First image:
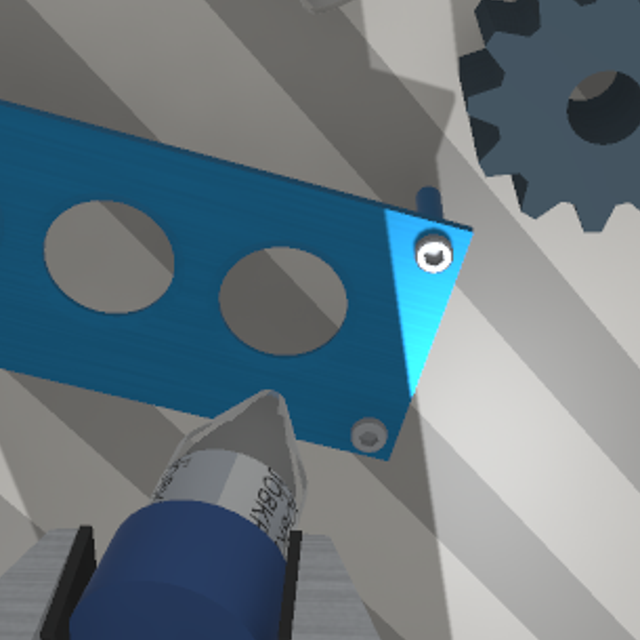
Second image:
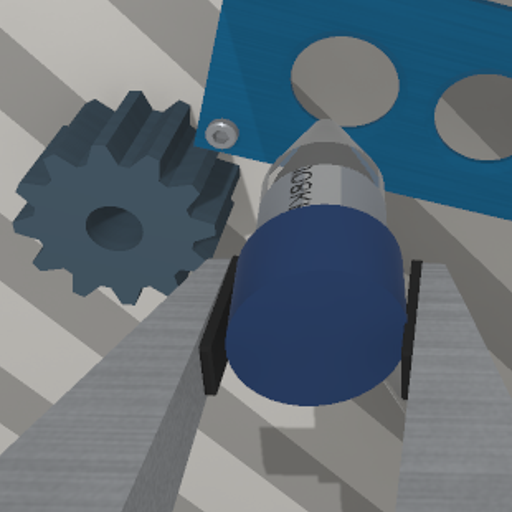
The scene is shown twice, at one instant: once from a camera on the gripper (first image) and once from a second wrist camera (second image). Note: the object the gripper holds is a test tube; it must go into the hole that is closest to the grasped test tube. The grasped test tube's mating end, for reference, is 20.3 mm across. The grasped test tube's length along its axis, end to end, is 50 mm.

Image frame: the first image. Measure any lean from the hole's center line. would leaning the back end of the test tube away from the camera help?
no

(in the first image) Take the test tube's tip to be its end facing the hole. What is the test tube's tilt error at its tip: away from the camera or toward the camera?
The tip is off by 2° toward the camera.

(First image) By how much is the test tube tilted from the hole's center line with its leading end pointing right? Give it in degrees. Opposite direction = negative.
8

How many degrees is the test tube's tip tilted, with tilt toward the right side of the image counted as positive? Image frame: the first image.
8°

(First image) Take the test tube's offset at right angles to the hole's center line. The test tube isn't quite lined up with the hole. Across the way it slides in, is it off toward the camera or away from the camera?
away
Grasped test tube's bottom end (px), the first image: (270, 402)
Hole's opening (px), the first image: (282, 307)
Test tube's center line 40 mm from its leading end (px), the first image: (191, 595)
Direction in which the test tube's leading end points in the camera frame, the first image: [0.14, -0.40, 0.91]
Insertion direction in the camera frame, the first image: [-0.01, -0.40, 0.92]
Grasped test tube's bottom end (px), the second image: (325, 130)
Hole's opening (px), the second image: (343, 86)
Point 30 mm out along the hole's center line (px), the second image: (318, 176)
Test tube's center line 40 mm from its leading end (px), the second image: (320, 287)
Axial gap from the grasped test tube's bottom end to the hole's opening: 22.0 mm
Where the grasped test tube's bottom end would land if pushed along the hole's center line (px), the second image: (343, 69)
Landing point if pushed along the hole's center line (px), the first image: (282, 328)
